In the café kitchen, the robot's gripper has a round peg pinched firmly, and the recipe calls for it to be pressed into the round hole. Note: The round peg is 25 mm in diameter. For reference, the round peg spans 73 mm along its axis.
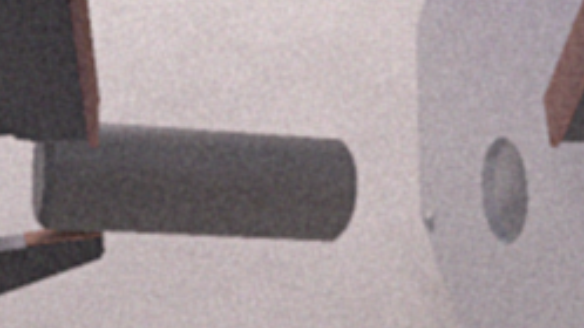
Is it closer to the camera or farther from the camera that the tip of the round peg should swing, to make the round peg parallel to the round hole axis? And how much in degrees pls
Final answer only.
Closer, 4 degrees

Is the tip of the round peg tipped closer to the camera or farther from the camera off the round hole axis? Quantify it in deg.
Farther, 4 degrees

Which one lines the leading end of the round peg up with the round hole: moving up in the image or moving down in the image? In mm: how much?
Down, 3.5 mm

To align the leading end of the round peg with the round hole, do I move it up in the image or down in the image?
Down

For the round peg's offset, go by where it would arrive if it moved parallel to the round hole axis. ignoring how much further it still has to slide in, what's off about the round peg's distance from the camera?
it's too far

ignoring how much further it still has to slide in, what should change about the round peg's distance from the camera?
make it closer

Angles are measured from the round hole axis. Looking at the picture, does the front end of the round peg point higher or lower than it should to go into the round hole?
lower

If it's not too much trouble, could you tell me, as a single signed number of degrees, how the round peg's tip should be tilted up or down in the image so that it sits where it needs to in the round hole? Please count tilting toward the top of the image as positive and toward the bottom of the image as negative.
+8°
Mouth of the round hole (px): (503, 190)
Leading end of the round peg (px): (341, 190)
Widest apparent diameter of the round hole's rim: 107 px
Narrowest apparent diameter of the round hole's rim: 46 px
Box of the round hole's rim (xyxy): [481, 137, 528, 243]
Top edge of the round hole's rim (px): (500, 137)
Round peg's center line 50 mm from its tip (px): (138, 179)
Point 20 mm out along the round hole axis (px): (425, 198)
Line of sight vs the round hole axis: 65 degrees
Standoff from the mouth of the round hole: 37.8 mm
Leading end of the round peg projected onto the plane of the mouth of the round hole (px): (487, 177)
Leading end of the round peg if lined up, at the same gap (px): (353, 204)
